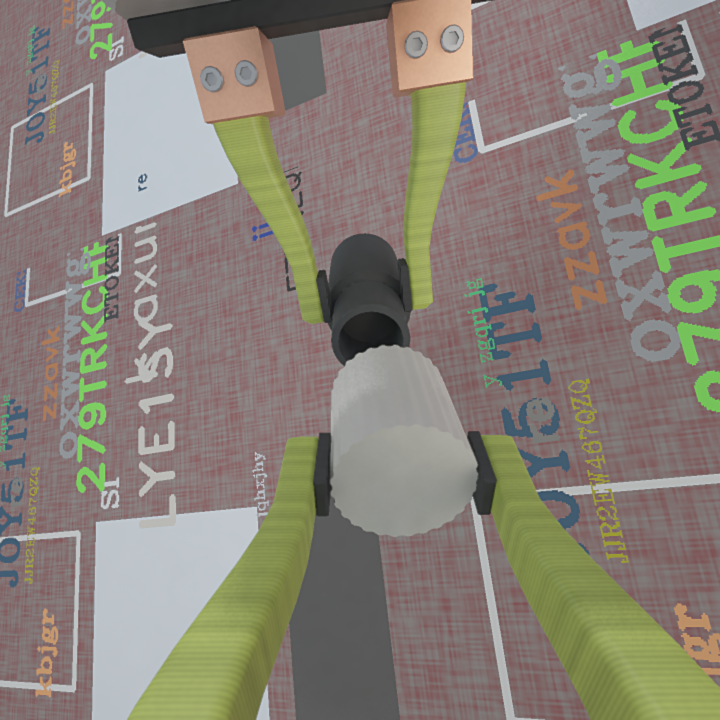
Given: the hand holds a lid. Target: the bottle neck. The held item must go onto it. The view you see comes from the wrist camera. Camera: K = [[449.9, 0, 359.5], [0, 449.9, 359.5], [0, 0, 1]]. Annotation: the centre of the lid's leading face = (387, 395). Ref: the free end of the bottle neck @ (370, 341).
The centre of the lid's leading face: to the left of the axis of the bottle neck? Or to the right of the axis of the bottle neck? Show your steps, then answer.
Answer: Leading end at (387, 395), bottle neck at (370, 341)
Gap along the axis ≈ 21.1 mm
Pushed straight on, it lands at (382, 354)
Its miss has a component of 10.1 px right
Scale that way ≈ 3.5 px/mm
Offset = 10.1 / 3.5 = 2.9 mm
Answer: right
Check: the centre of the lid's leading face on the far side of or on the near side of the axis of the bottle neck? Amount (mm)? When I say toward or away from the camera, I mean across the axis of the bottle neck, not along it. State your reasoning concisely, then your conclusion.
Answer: Leading end at (387, 395), bottle neck at (370, 341)
Gap along the axis ≈ 21.1 mm
Pushed straight on, it lands at (382, 354)
Its miss has a component of 14.2 px to the far side
Scale that way ≈ 3.1 px/mm
Offset = 14.2 / 3.1 = 4.6 mm
Answer: far side, 4.6 mm
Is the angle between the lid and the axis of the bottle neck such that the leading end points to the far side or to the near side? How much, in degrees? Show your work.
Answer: Leading end at (387, 395)
30 mm back along its center line: (404, 481)
If it were straight, that would be at (399, 483)
The difference has a component of 1.5 px to the near side
At about 3.91 px/mm, that's 1.5 / 3.91 = 0.4 mm
Its rear end leans asin(0.4 / 30) = 1° that way, so its leading end points to the far side
Answer: far side, 1°
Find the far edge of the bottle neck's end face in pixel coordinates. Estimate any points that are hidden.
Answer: (374, 374)
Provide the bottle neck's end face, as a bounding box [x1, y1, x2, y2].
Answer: [332, 306, 408, 374]
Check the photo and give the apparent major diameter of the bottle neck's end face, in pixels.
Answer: 76 px
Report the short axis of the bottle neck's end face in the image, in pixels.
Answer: 68 px
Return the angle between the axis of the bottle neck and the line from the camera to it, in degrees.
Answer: 27°
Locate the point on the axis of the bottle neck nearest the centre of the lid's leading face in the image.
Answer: (374, 381)
